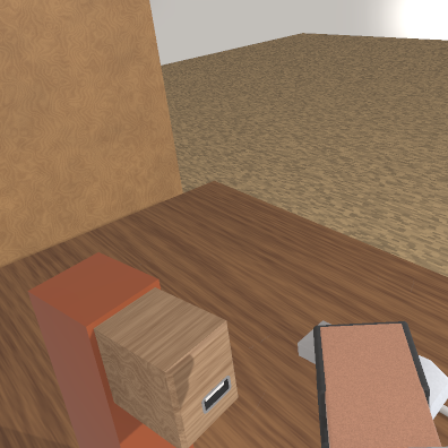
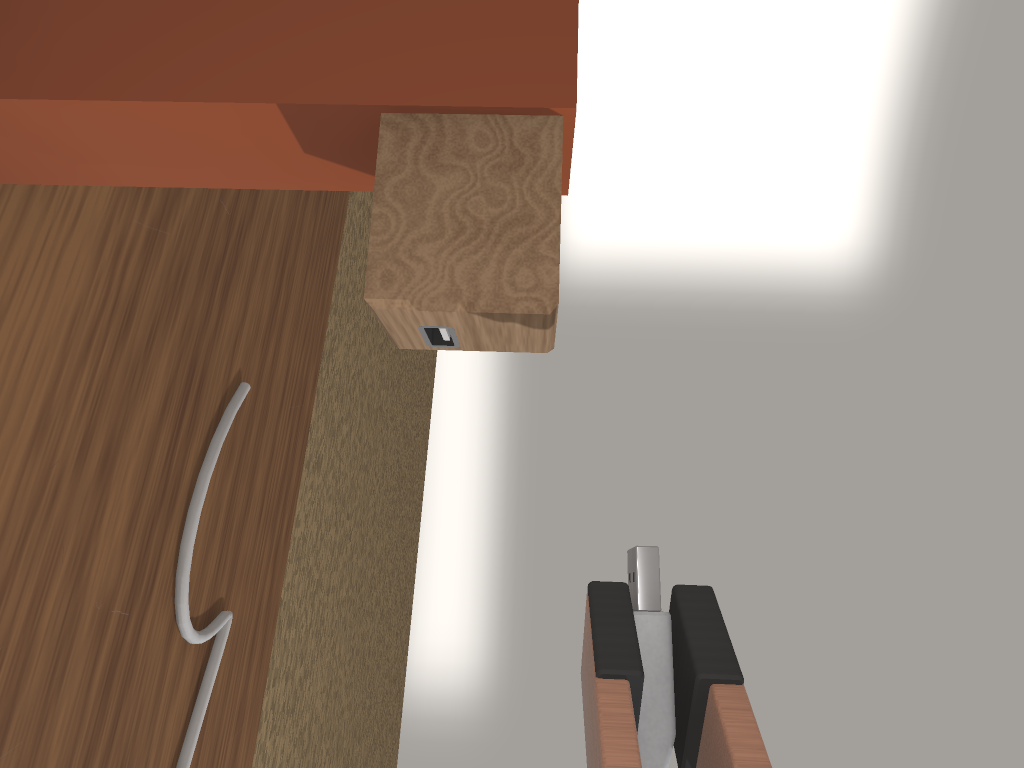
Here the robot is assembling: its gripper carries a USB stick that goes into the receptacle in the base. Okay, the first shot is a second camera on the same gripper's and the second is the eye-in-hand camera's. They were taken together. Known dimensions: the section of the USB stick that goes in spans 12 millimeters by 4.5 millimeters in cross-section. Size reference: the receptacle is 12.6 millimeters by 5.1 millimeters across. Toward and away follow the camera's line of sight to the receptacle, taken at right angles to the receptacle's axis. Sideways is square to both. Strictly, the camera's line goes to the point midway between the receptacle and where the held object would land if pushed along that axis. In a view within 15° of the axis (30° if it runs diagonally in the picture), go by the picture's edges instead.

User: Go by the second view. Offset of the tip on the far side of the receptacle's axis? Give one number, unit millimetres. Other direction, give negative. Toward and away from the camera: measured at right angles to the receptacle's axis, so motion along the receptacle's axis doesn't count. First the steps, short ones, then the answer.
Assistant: The second view: tip at (642, 548), receptacle at (439, 337)
The first view: tip at (310, 337), receptacle at (216, 394)
Let g be the gap along the axis, d the offset away from the second view's camera, and s the offset to the right in the second view
s ≈ 42.9 mm
In the second view it looks 39.1 mm out along the axis: 0.96 g + 0.29 d - 0.04 s = 39.1
In the first view it looks -25.5 mm across the axis (down is positive): -0.85 d - 0.53 s = -25.5
Solving: g = 41.5 mm, d = 3.3 mm
Answer: 3.3

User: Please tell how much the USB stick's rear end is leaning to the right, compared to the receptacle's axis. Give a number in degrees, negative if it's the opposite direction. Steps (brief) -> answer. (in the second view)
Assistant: Tip at (642, 548)
30 mm back along its center line: (647, 712)
If it were straight, that would be at (643, 710)
The difference has a component of 2.7 px to the right
At about 5.35 px/mm, that's 2.7 / 5.35 = 0.5 mm
Its rear end leans asin(0.5 / 30) = 1° that way, so its tip points to the left
Answer: 1

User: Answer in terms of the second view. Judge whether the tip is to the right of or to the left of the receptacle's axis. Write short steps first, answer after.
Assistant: Tip at (642, 548), receptacle at (439, 337)
Gap along the axis ≈ 41.9 mm
Pushed straight in, it lands at (641, 346)
Its miss has a component of 202.0 px to the right
Scale that way ≈ 4.7 px/mm
Offset = 202.0 / 4.7 = 43.0 mm
Answer: right

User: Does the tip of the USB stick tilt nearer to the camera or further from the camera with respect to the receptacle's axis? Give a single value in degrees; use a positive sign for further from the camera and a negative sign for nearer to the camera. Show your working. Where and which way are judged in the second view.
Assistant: If it were straight, the USB stick would be seen about 89° from end-on
It's seen about 86° from end-on
Its rear end leans 89 - 86 = 3° nearer to the camera, so its tip points further from the camera
Answer: 3

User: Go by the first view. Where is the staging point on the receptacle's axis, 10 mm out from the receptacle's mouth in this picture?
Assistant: (237, 406)

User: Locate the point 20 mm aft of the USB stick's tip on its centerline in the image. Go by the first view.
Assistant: (372, 367)

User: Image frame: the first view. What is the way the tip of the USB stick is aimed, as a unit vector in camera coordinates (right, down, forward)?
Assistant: [-0.74, -0.18, 0.65]

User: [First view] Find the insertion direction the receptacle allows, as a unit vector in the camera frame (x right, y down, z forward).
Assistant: [-0.78, -0.17, 0.60]

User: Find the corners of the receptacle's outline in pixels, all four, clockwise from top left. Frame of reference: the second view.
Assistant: (423, 327), (448, 328), (454, 345), (432, 345)

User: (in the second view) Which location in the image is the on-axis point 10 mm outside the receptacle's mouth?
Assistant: (436, 383)

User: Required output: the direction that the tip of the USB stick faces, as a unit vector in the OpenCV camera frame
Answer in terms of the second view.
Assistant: [0.02, -0.95, 0.30]

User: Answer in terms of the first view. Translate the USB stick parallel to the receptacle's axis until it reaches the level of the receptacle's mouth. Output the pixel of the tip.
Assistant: (206, 291)
